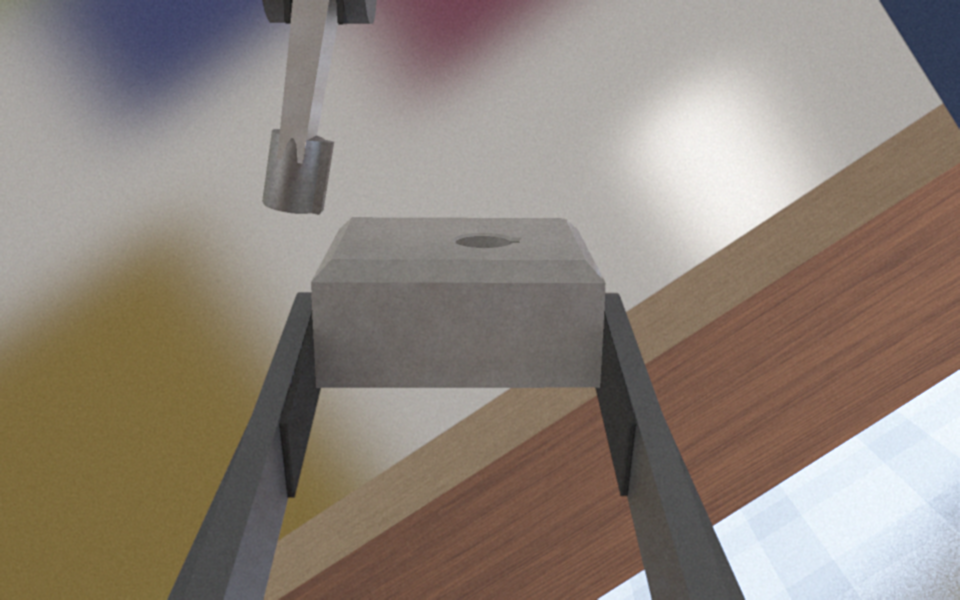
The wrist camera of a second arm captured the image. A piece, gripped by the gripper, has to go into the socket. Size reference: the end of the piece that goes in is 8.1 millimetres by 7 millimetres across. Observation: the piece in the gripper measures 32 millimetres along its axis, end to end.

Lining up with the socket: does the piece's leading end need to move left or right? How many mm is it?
Right, 26 mm
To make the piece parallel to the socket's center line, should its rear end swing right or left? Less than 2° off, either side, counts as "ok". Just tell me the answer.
Left
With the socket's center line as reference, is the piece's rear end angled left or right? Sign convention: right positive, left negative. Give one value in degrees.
+11
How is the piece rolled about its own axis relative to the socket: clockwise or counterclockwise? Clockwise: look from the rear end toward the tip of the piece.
Clockwise
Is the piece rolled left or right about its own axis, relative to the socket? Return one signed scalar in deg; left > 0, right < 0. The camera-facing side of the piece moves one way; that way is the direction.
+3
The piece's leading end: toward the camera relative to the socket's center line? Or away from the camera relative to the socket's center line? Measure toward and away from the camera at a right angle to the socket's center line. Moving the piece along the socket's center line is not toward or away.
Away
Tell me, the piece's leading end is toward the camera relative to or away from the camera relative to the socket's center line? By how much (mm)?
Away, 7 mm
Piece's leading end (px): (288, 207)
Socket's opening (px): (483, 240)
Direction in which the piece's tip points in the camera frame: [-0.20, 0.94, 0.29]
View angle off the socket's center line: 76°
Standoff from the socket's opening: 3 mm
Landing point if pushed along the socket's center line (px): (289, 230)
